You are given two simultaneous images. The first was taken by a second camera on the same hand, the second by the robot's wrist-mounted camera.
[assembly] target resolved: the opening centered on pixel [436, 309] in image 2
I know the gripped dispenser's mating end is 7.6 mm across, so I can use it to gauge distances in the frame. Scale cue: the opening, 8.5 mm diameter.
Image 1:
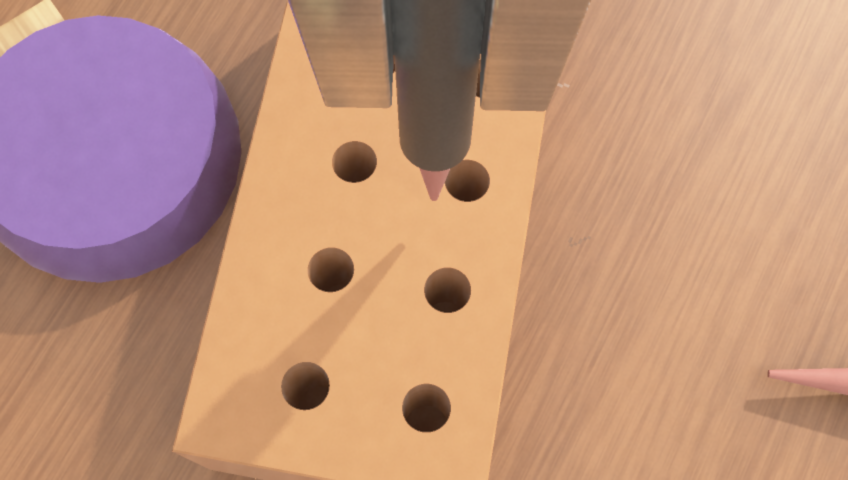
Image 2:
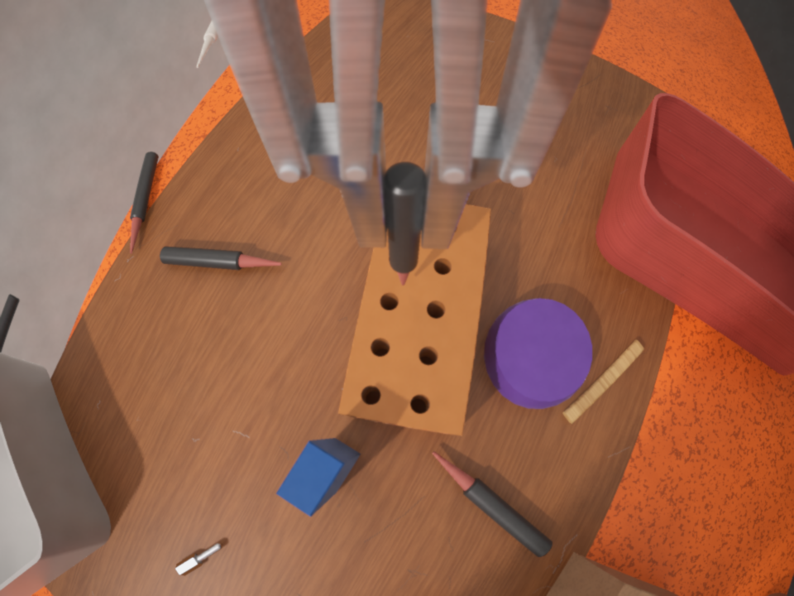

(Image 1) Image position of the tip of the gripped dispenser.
(434, 197)

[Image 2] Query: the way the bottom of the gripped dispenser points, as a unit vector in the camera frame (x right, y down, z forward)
[0.01, 0.32, 0.95]

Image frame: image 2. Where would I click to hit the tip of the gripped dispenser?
(403, 283)

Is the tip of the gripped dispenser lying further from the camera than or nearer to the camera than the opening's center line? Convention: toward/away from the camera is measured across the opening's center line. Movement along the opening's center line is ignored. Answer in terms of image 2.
further

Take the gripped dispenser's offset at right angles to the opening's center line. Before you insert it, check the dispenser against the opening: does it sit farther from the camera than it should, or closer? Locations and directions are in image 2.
Farther

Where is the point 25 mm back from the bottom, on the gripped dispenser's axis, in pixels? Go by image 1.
(435, 140)

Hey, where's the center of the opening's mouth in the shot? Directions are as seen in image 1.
(354, 161)

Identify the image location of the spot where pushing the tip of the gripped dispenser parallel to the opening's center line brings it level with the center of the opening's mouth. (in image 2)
(403, 289)

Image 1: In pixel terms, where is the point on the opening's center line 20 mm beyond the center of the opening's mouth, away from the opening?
(346, 116)

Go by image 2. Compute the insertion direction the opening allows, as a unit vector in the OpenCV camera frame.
[0.01, 0.32, 0.95]

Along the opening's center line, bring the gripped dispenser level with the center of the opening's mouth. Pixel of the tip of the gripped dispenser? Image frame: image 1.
(433, 210)

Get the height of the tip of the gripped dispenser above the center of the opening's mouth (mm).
7.0 mm

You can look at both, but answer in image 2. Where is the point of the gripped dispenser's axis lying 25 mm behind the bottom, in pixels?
(403, 261)
